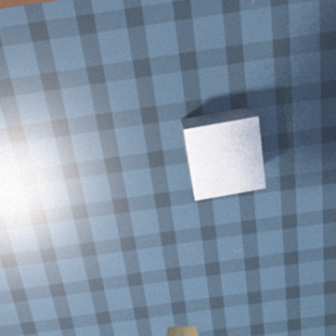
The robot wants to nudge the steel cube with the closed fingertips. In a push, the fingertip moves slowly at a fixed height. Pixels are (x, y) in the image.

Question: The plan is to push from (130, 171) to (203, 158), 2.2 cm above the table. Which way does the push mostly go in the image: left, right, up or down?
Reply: right

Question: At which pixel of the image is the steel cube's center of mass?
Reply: (220, 152)

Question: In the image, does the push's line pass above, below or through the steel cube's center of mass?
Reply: Through it

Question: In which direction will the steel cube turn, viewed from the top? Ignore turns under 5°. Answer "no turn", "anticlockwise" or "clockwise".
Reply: no turn
